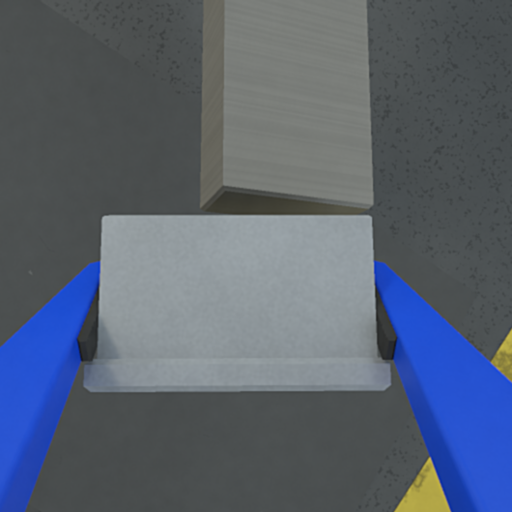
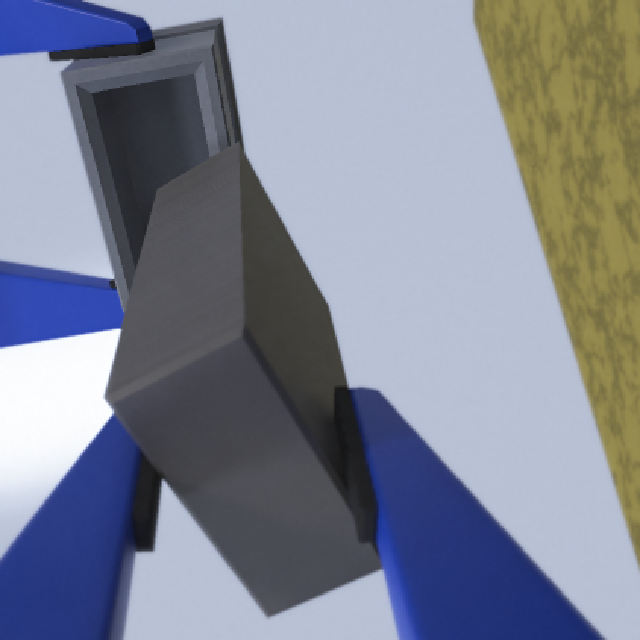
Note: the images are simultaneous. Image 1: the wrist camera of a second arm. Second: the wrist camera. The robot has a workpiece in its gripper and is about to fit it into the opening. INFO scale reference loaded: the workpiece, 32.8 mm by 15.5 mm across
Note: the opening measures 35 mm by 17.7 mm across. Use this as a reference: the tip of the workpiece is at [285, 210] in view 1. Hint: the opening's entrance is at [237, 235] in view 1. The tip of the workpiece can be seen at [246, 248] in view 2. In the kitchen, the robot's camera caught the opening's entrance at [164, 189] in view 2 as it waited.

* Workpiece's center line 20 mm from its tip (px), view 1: [284, 120]
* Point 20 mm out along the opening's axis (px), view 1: [237, 131]
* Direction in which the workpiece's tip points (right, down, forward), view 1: [0.00, 0.99, -0.15]
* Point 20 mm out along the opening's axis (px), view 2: [155, 223]
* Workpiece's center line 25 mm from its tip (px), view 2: [249, 304]
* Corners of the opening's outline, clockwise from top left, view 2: [89, 94], [193, 75], [231, 274], [138, 290]
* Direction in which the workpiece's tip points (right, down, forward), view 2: [-0.02, -0.54, 0.84]
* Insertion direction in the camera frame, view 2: [-0.02, -0.53, 0.85]
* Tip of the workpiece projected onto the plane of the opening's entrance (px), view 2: [245, 233]
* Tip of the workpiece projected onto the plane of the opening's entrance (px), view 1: [286, 250]
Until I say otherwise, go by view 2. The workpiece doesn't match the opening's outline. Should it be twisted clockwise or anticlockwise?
clockwise
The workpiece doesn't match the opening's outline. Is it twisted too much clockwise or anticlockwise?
anticlockwise
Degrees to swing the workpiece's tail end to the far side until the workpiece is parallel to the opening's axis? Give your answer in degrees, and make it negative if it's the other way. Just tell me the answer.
-0.4
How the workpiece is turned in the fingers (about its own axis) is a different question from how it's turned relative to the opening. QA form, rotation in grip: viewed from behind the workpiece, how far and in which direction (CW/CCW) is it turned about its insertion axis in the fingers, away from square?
27.3° CCW
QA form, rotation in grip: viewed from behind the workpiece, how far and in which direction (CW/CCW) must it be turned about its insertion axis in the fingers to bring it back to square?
27.3° CW
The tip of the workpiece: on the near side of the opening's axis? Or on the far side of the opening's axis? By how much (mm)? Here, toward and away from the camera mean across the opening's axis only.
6 mm to the far side
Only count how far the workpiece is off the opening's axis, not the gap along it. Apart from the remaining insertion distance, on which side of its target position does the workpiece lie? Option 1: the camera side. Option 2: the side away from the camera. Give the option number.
2
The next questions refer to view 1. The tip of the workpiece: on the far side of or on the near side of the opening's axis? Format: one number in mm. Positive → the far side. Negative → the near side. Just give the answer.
13
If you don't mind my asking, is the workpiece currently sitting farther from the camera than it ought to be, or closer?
farther
